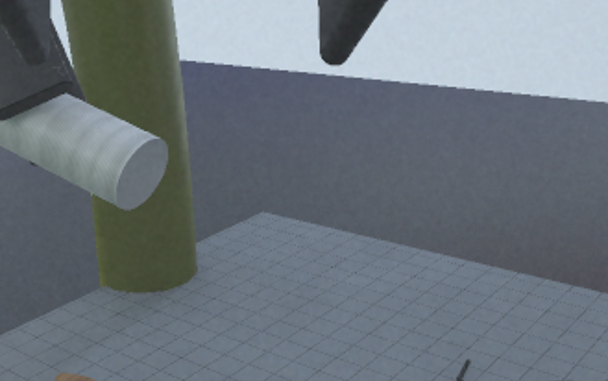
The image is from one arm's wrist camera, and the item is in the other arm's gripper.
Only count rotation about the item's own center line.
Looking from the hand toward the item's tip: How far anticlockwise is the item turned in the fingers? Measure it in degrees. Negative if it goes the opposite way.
-22
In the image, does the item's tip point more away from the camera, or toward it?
Toward
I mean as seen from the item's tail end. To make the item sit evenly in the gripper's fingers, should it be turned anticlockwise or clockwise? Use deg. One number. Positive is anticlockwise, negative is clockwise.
+22
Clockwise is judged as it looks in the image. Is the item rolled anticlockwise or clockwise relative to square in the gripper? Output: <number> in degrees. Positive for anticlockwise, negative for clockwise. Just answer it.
+22
